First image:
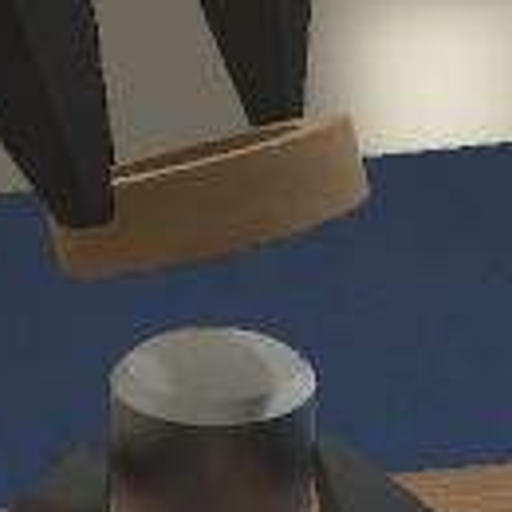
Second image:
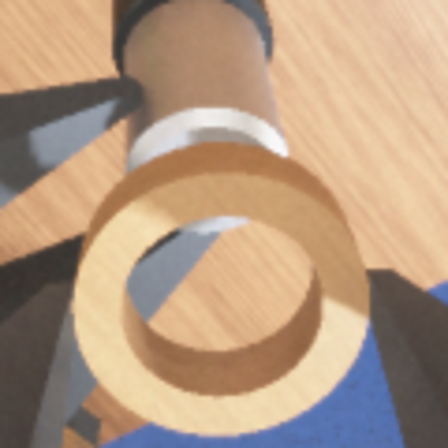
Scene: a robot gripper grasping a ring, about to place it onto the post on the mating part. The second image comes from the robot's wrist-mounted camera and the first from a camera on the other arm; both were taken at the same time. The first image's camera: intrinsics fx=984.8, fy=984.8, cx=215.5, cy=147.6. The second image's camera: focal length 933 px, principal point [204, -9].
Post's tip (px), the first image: [213, 361]
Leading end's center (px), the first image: [216, 229]
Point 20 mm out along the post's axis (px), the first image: [215, 207]
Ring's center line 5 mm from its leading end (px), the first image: [205, 190]
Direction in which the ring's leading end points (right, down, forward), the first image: [0.25, 0.97, 0.07]
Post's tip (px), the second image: [208, 181]
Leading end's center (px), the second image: [218, 268]
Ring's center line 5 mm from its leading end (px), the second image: [220, 288]
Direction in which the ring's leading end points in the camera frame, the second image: [-0.04, -0.25, 0.97]
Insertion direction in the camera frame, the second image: [-0.08, -0.52, 0.85]
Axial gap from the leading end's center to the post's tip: 17 mm
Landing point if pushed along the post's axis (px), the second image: [208, 182]
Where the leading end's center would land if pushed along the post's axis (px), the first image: [214, 361]

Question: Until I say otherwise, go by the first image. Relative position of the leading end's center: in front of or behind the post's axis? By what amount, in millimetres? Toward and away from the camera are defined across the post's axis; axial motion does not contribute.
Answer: 0 mm

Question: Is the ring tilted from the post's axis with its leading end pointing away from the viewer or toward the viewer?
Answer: Toward

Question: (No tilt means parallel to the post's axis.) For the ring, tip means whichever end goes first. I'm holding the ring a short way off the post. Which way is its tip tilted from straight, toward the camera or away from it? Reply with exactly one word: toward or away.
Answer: toward

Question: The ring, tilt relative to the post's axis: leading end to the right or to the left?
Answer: Right
